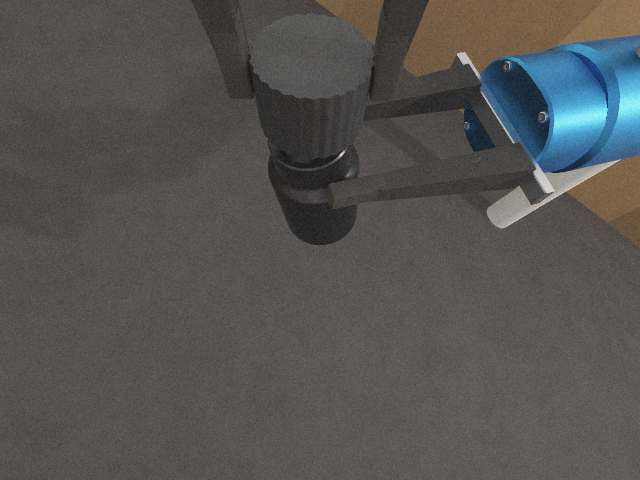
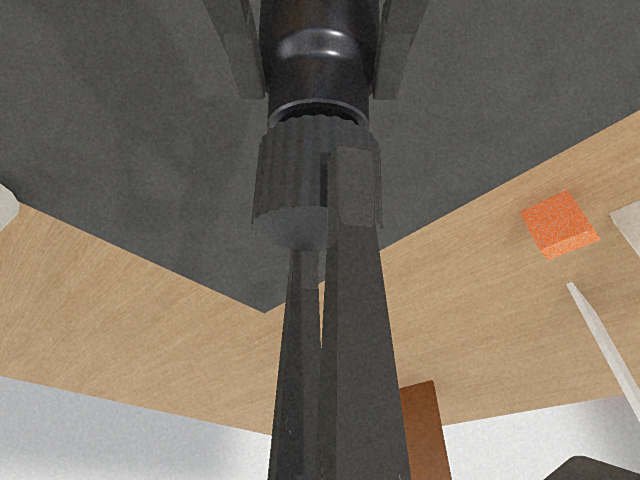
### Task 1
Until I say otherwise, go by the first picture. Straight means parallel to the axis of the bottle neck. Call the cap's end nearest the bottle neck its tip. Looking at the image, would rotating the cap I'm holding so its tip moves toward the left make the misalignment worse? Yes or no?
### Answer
Yes

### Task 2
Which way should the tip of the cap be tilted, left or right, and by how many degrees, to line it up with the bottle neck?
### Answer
Right, 7 degrees

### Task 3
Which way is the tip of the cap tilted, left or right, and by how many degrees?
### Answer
Left, 7 degrees

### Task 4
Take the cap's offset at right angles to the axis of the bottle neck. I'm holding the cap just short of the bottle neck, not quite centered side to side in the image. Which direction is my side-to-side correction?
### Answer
Leftward.

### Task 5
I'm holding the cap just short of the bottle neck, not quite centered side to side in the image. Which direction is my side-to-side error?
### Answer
Rightward.

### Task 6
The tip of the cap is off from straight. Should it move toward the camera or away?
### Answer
away

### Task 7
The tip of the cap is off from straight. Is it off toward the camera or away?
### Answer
toward
